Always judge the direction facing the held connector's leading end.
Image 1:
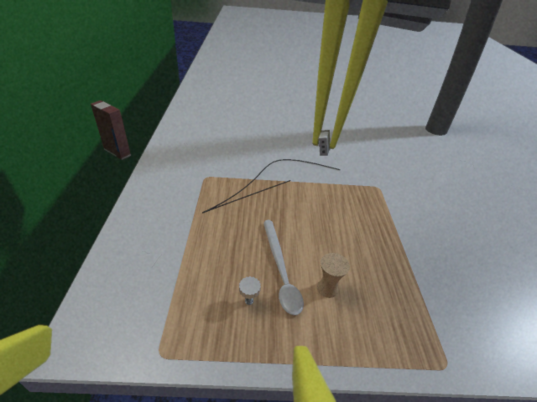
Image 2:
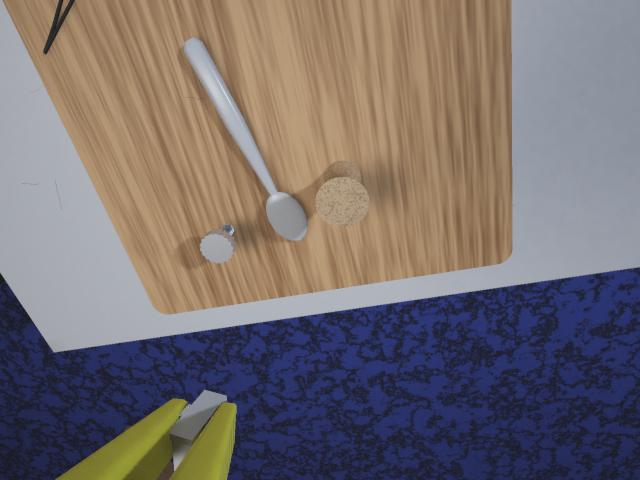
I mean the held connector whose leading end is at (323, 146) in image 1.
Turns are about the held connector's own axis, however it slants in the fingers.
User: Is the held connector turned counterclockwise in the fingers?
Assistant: Yes

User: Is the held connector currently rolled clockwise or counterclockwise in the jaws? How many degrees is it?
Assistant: 14 degrees counterclockwise
